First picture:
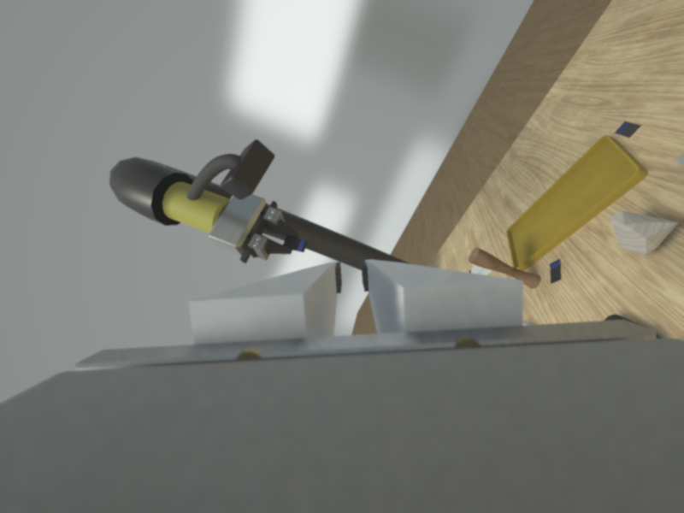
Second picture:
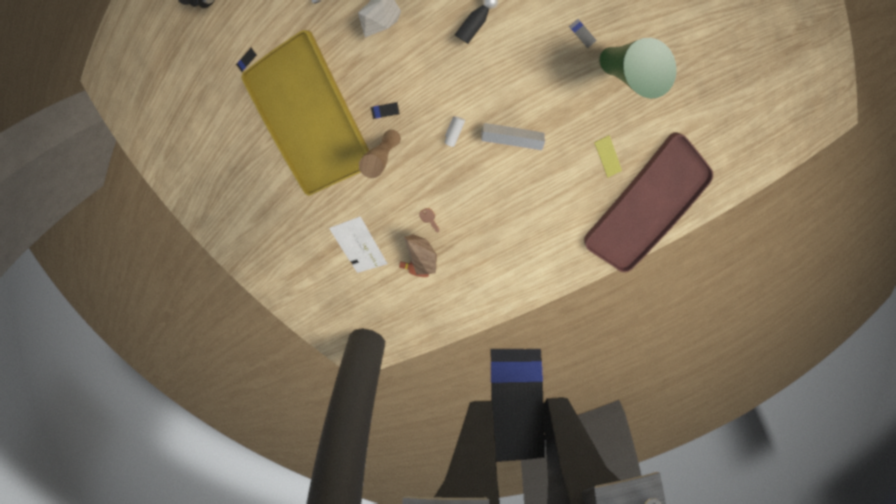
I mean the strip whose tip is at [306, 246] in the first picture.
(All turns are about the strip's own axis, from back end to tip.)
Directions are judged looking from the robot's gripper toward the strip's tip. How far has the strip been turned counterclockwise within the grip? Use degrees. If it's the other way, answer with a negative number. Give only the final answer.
-7

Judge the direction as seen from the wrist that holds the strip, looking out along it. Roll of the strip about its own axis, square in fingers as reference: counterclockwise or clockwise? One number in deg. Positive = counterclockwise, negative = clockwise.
-7
